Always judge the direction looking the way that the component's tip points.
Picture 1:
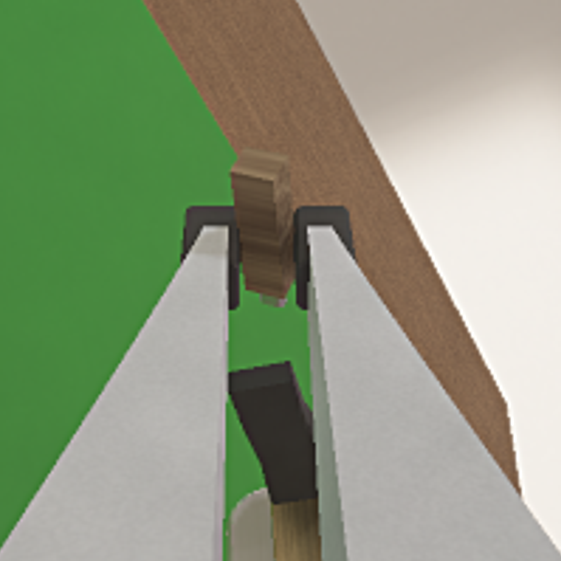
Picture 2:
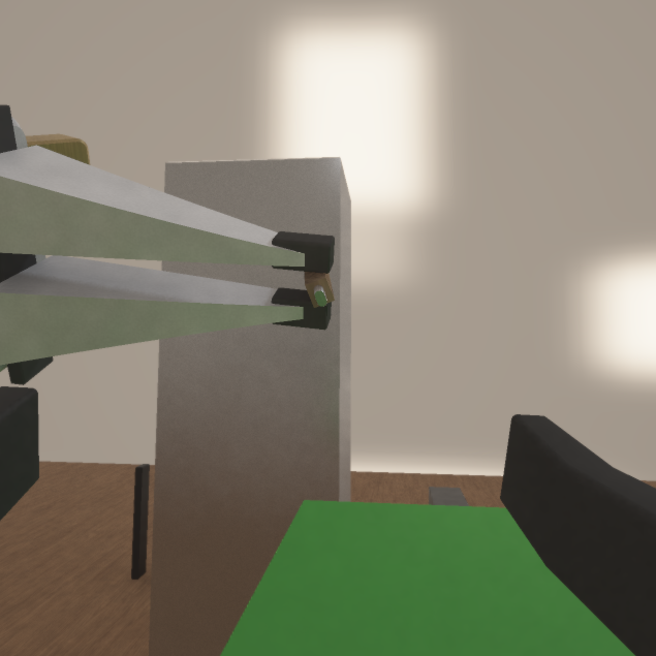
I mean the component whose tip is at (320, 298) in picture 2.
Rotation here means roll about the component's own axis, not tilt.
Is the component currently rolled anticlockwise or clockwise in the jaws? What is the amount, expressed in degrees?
23° clockwise
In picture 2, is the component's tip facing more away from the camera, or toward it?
toward
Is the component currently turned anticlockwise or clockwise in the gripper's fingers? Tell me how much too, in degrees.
23° clockwise
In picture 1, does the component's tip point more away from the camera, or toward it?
away
